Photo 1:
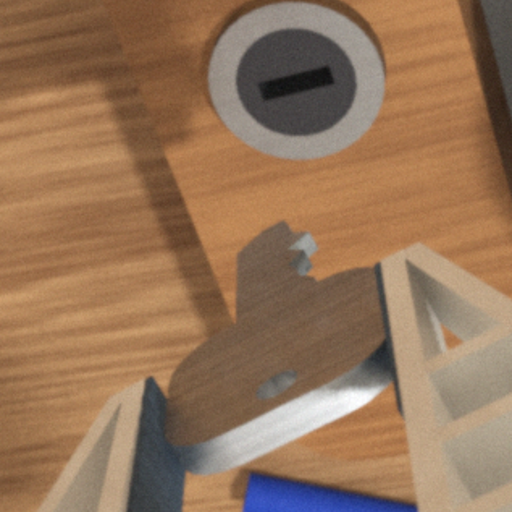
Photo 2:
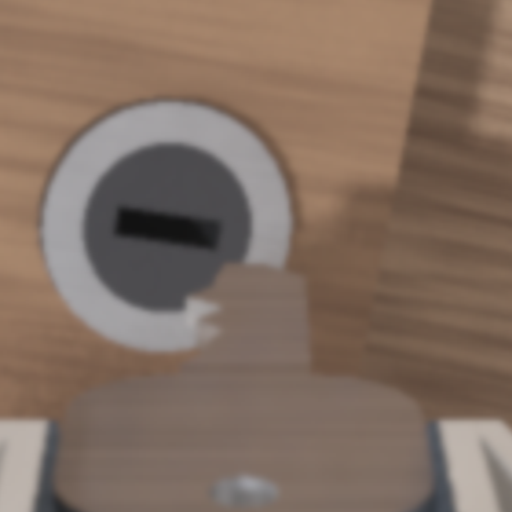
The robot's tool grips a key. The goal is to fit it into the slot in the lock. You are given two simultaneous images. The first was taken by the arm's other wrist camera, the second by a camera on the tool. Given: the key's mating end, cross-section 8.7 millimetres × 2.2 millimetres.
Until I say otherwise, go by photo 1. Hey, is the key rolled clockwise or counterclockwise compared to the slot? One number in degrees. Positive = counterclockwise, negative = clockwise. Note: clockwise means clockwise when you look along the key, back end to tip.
11
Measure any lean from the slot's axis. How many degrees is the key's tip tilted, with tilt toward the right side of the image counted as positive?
-4°
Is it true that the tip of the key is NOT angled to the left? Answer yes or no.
no
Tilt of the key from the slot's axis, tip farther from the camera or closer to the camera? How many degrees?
14° farther
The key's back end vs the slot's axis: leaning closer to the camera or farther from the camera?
Closer
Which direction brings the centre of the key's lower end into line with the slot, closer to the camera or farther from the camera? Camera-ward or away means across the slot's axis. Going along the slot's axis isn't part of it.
Closer
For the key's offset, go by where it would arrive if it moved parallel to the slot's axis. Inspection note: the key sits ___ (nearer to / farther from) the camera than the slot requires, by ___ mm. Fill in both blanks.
Farther from, 1 mm
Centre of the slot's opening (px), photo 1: [296, 83]
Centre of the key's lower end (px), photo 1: [277, 233]
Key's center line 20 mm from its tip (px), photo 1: [281, 305]
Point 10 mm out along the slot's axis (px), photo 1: [289, 124]
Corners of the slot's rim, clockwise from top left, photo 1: [257, 82], [329, 65], [335, 83], [263, 101]
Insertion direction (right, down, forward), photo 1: [0.10, -0.60, 0.79]
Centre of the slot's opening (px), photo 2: [167, 228]
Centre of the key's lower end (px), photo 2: [244, 276]
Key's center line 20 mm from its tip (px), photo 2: [243, 381]
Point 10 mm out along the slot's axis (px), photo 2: [189, 248]
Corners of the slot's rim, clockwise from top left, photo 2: [118, 205], [222, 221], [217, 250], [113, 235]
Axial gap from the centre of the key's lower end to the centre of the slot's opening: 31 mm
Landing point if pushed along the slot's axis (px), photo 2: [171, 209]
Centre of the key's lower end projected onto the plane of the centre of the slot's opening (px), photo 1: [299, 94]
